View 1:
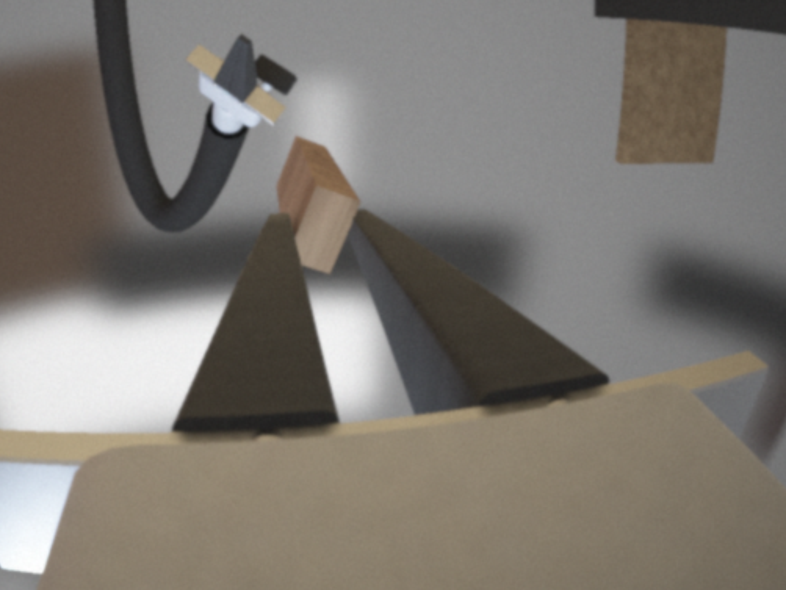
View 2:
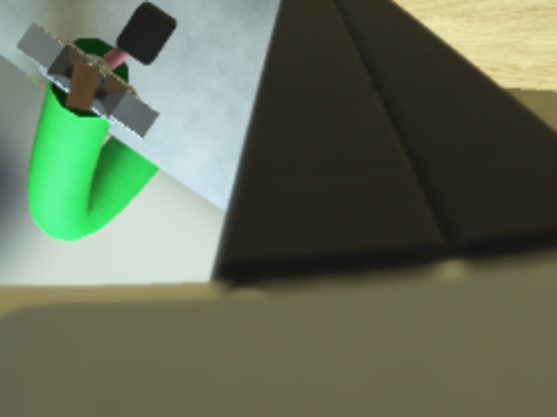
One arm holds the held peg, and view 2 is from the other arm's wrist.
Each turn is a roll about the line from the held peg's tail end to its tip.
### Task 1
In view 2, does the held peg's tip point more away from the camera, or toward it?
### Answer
Toward
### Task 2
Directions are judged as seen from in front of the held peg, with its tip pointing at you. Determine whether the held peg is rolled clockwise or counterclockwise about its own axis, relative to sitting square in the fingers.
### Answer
Counterclockwise
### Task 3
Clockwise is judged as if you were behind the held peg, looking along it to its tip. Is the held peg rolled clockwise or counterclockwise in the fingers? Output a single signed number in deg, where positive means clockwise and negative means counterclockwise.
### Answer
22.8
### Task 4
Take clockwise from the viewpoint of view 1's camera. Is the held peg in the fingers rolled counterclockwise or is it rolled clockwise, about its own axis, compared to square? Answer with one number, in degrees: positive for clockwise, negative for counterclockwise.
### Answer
22.8
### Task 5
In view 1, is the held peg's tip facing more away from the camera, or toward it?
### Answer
Away
